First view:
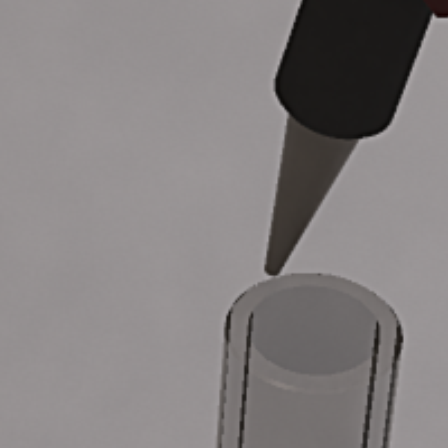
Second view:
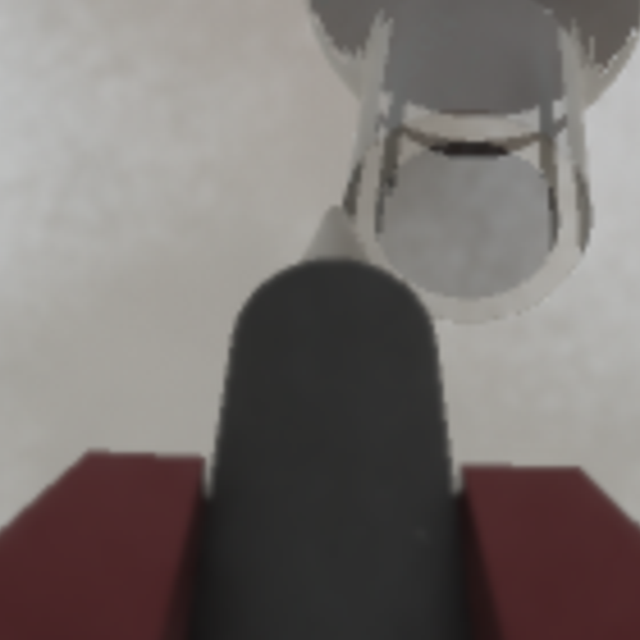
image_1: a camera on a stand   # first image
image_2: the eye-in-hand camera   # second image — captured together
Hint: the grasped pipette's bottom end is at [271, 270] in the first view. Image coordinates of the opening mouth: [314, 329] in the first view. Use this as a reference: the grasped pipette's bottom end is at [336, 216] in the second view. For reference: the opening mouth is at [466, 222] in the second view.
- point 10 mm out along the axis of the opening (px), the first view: [320, 265]
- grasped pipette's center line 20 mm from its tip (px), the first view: [318, 142]
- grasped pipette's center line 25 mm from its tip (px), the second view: [334, 343]
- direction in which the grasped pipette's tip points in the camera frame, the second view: [-0.02, -0.21, 0.98]
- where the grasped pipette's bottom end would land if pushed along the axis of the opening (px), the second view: [336, 214]
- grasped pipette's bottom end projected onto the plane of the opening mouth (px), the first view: [271, 272]
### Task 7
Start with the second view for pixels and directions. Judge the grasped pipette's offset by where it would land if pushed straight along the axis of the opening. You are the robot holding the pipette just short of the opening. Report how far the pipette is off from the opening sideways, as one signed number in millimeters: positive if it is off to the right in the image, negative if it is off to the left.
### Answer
-10.8 mm
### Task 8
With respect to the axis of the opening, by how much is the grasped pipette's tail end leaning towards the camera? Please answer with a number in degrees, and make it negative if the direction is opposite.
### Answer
+11
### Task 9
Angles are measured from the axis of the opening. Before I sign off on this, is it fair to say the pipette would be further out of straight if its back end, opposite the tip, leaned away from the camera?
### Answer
No
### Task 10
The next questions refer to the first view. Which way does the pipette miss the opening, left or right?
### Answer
left
